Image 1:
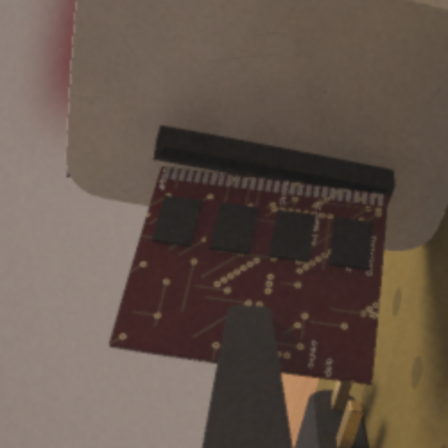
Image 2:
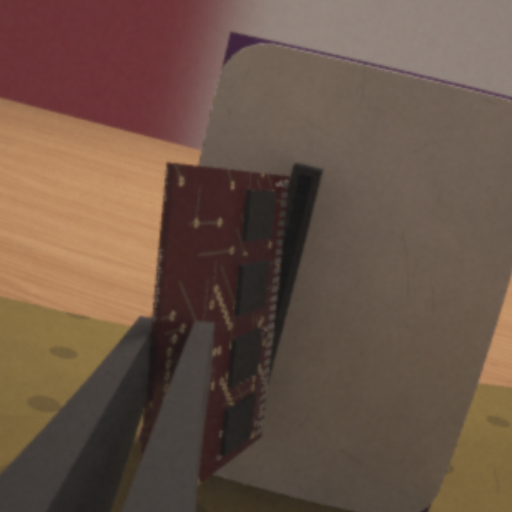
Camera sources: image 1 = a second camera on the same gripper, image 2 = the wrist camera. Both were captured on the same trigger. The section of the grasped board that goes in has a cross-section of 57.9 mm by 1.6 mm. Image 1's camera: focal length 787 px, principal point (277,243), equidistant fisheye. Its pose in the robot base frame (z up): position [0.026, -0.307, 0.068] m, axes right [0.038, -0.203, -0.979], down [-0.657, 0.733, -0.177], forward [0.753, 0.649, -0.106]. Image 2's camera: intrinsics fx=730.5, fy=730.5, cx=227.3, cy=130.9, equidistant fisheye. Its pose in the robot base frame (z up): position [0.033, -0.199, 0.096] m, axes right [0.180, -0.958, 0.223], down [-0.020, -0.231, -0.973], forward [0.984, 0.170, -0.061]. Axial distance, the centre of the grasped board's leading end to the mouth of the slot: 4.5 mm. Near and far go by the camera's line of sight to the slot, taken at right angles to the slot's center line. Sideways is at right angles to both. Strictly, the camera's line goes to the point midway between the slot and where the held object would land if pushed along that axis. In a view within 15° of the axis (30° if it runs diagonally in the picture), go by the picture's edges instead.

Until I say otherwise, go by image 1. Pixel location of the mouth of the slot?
(275,172)
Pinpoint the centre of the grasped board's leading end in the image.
(273,181)
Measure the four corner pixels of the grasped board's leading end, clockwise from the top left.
(164,166), (385,193), (384,197), (165,170)
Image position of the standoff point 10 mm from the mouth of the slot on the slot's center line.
(273,195)
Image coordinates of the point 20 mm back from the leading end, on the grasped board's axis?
(261,245)
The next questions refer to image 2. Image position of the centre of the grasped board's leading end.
(272,310)
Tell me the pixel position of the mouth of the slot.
(273,305)
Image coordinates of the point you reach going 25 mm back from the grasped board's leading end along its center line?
(225,327)
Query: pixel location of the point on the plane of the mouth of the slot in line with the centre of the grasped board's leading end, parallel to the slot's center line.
(275,304)
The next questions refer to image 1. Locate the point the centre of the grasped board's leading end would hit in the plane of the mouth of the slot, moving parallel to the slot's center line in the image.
(274,171)
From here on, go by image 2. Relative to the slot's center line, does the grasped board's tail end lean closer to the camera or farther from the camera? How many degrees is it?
1 degree closer
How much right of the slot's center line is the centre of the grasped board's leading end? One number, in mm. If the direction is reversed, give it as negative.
0.2
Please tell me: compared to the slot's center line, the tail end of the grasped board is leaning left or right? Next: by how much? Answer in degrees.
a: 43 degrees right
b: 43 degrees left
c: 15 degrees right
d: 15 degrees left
d
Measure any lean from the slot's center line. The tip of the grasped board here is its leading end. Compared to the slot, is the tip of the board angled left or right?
Right.
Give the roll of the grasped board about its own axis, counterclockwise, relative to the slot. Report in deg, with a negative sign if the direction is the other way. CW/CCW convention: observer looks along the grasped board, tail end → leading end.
9
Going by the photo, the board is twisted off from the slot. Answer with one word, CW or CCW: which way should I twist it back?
CW
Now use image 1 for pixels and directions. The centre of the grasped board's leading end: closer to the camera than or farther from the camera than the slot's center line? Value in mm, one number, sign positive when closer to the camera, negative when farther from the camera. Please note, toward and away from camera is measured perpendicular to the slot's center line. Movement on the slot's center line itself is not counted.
0.3
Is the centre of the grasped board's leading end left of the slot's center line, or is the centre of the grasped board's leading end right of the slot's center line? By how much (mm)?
0.2 mm left
